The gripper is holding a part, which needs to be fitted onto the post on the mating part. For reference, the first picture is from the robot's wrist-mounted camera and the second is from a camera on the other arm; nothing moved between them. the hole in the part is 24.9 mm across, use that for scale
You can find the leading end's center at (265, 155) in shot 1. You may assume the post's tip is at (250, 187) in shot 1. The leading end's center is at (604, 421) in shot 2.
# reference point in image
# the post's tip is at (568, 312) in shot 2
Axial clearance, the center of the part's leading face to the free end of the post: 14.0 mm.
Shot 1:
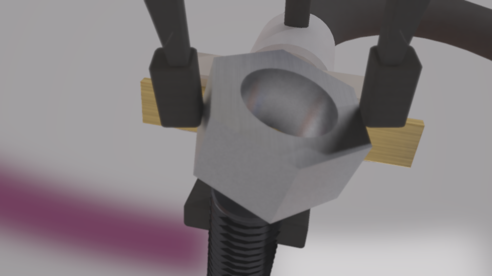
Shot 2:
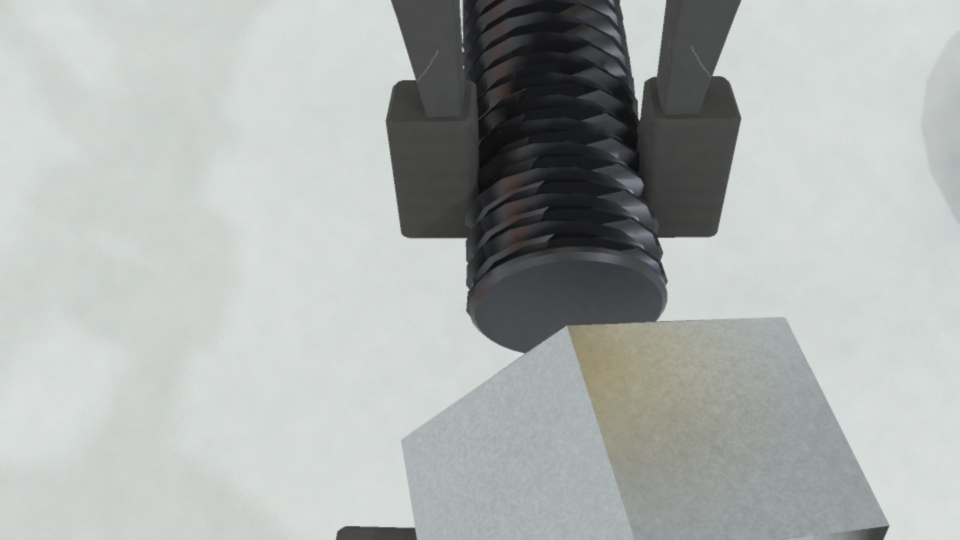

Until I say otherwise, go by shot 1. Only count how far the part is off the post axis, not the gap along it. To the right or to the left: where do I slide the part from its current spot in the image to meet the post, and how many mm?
To the left, 2.8 mm

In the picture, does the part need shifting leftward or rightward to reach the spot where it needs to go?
It needs shifting leftward.

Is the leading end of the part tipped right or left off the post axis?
left

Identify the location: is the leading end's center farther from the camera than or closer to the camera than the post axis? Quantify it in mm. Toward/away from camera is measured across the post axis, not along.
0.5 mm farther

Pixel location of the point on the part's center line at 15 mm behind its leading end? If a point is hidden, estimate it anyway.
(282, 116)

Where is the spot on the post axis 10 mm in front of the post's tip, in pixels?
(253, 165)

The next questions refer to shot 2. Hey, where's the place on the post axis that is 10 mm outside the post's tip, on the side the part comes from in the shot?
(575, 391)

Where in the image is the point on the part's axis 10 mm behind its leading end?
(633, 511)

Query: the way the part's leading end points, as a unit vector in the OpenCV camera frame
[-0.20, -0.79, 0.58]

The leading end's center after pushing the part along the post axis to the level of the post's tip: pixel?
(592, 309)

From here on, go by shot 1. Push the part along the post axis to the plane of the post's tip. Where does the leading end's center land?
(259, 188)
